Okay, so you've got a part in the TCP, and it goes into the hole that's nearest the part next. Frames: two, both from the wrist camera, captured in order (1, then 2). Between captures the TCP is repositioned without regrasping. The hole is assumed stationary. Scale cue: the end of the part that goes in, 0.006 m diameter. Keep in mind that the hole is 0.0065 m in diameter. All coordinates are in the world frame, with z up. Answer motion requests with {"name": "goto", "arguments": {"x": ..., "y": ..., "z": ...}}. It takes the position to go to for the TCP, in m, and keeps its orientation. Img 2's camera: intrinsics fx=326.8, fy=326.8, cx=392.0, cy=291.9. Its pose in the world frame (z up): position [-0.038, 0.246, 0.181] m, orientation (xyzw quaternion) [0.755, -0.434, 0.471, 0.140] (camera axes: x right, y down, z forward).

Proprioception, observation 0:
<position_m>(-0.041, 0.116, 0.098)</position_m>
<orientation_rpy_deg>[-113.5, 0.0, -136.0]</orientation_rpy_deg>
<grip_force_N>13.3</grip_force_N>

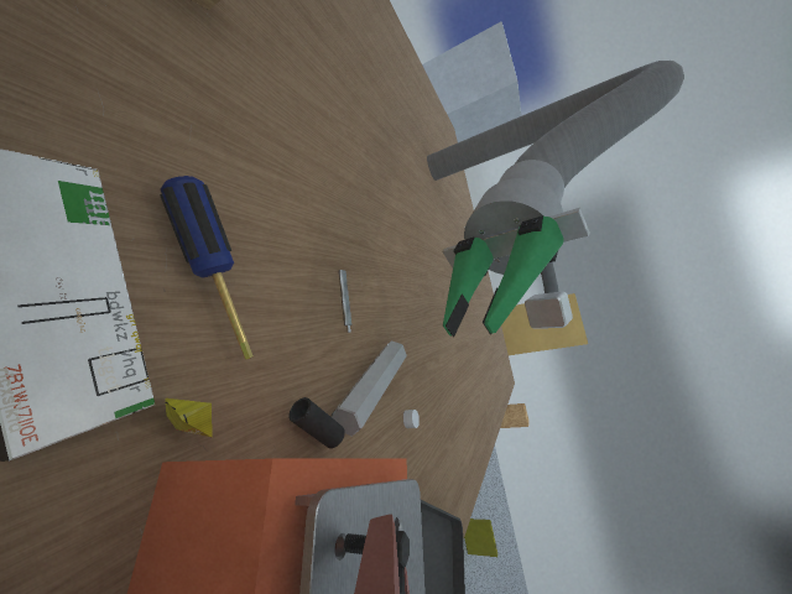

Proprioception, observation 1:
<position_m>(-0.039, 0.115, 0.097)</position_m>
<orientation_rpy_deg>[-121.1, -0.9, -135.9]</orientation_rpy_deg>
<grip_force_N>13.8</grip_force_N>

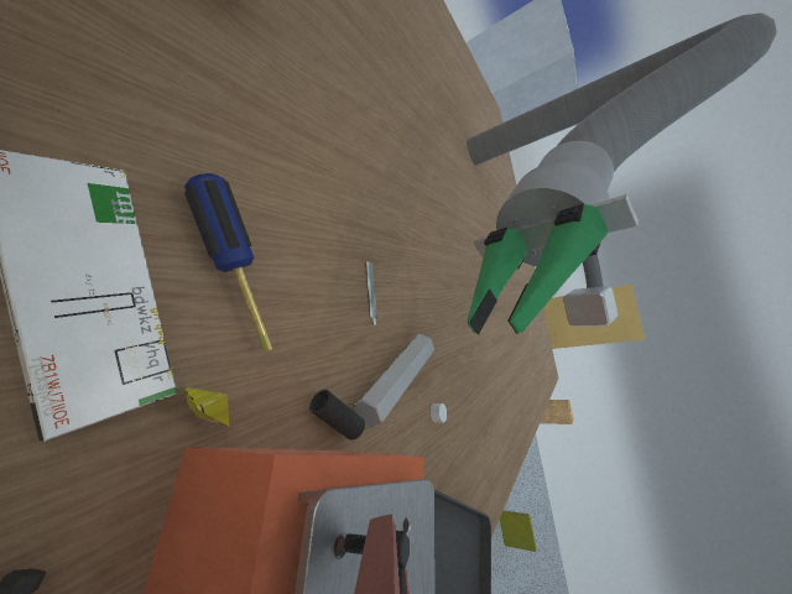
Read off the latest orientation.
[-121.1, -0.9, -135.9]

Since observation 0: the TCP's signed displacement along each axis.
(0.002, -0.001, -0.001)
